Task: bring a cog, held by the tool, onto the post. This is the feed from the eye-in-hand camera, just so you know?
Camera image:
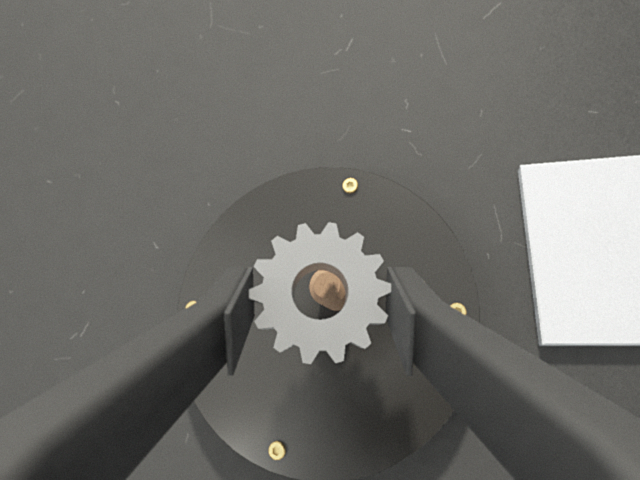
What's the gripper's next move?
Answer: Swing the cog's rear end 13° left and 3° up in the image, pivoting on its leading end. Shift the cog 5.1 mm up in the image. Then guide it straight on.
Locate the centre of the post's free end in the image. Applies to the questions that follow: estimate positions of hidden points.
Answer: [326, 285]
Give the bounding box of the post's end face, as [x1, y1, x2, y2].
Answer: [313, 272, 340, 298]
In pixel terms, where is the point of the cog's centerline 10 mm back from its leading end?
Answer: [320, 292]
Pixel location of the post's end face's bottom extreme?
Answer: [326, 298]
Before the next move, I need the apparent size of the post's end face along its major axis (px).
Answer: 27
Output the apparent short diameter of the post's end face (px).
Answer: 26
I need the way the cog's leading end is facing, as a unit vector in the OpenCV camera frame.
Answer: [0.00, 0.22, 0.98]
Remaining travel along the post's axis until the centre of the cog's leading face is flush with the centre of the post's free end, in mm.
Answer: 11.6 mm
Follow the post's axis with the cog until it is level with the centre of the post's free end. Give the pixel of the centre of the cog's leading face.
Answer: [327, 300]
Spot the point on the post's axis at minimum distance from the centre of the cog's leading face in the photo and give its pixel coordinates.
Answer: [319, 279]
